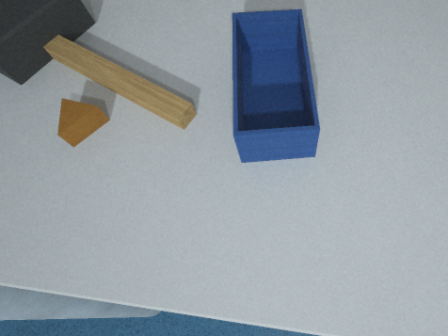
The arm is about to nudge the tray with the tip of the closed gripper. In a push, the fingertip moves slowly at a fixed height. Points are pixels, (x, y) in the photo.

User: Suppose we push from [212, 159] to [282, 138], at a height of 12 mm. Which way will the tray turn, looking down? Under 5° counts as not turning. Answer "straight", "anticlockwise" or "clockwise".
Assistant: anticlockwise
